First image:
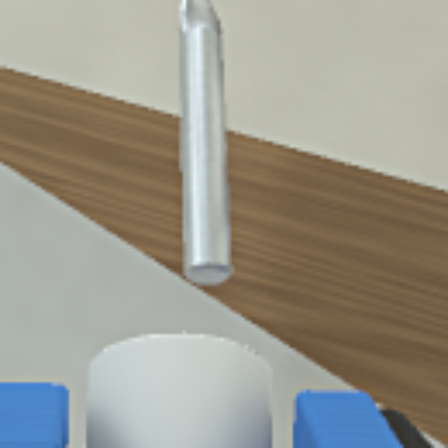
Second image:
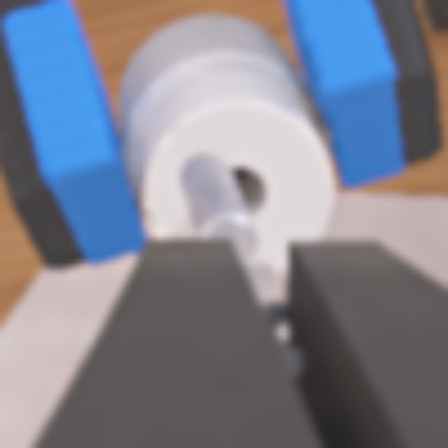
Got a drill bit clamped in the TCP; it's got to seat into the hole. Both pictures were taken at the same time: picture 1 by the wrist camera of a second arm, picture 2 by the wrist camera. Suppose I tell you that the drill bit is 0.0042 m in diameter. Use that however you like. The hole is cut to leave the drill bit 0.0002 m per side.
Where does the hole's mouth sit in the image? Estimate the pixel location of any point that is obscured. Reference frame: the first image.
[178, 368]
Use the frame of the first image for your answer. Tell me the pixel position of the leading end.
[208, 277]
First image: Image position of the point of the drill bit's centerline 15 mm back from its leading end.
[203, 128]
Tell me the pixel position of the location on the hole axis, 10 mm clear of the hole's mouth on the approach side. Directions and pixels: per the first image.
[178, 265]
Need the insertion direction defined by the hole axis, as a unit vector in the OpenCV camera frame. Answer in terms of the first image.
[-0.02, 0.85, -0.52]
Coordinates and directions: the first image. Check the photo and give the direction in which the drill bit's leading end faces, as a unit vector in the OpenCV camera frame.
[0.00, 0.87, -0.49]
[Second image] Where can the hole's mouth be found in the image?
[240, 193]
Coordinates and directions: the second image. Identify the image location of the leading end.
[204, 176]
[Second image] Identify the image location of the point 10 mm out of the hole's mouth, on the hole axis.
[249, 221]
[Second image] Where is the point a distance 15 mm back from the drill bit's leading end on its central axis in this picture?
[218, 214]
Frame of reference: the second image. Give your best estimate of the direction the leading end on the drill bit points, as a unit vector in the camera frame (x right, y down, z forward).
[-0.01, -0.11, 0.99]
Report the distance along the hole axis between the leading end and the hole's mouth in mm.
7.0 mm
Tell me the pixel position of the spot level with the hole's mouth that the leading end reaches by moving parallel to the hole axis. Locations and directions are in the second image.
[199, 158]
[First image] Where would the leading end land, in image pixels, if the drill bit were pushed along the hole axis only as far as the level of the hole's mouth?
[209, 351]
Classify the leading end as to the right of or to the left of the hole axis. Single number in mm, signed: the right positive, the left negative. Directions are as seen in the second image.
-3.5
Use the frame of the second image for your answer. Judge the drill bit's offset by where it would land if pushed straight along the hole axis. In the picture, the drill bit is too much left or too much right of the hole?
Too much left
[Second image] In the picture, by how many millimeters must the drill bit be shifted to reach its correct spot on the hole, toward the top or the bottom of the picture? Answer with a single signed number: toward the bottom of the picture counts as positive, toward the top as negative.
+3.0 mm
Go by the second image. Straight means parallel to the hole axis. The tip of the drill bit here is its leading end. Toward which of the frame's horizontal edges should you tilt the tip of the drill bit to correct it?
Toward the top edge
